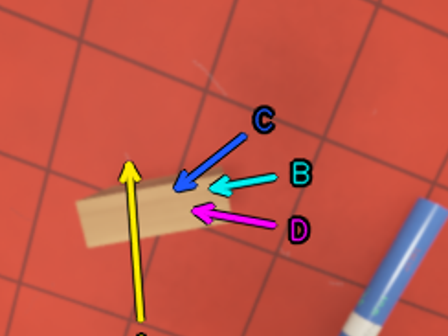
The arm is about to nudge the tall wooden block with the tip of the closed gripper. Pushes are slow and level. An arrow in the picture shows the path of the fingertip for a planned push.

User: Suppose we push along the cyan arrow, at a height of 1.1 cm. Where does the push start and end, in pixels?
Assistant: From (274, 177) to (213, 188)

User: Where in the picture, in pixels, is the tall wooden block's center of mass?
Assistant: (163, 201)

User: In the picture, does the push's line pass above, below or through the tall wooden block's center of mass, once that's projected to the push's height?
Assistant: Through it

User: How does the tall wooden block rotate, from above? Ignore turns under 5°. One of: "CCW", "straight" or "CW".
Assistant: straight
